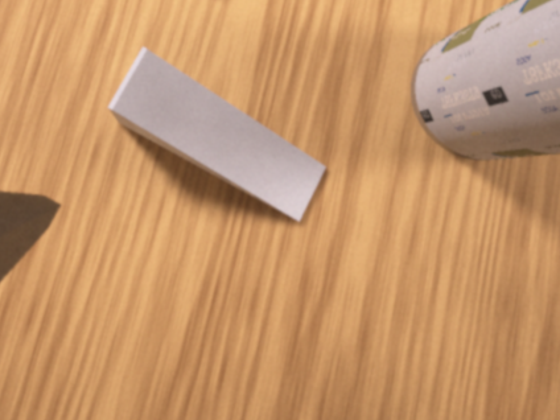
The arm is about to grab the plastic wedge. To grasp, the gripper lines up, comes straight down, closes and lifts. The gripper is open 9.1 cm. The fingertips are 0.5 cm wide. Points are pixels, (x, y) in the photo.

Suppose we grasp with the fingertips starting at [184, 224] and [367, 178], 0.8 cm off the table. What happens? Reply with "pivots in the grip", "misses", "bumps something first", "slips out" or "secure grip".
slips out
